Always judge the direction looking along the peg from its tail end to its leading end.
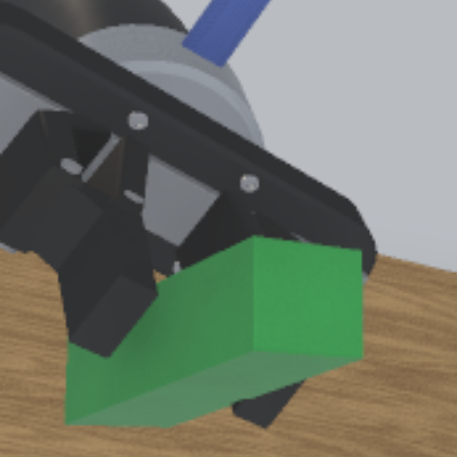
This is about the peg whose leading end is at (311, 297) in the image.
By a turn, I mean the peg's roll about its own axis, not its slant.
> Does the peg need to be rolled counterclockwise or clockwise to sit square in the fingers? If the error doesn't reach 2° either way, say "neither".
counterclockwise

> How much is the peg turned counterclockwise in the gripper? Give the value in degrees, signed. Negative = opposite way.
-22.3
